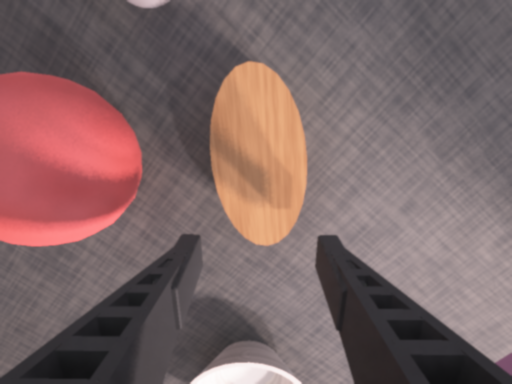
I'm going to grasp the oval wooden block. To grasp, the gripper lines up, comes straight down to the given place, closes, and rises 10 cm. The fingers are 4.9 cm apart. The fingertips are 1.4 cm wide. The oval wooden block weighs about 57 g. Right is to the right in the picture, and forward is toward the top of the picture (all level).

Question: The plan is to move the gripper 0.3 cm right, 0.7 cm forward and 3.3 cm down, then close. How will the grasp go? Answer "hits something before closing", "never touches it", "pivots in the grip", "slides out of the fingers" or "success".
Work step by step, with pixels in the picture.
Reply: Open fingertips: (219, 207) and (309, 207)
Their height above the table: 1.9 cm
Way in: clear.
The fingers overlap it by 1.2 cm from their tips.
Width at the pads: 3.9 cm
Once gripped, the pads press on it about 15° from head-on.
Weight: about 57 g
Center of mass: (259, 157), 2.7 cm horizontally from the middle of where it's gripped
The pads can hold that.
Answer: success

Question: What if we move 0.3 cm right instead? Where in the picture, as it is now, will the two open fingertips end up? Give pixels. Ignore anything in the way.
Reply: (208, 251) and (322, 251)

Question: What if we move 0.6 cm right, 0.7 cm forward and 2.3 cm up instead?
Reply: (202, 268) and (348, 269)

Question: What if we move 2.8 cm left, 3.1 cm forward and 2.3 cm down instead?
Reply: (148, 168) and (250, 168)

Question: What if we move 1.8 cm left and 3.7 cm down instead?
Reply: (185, 215) and (271, 215)
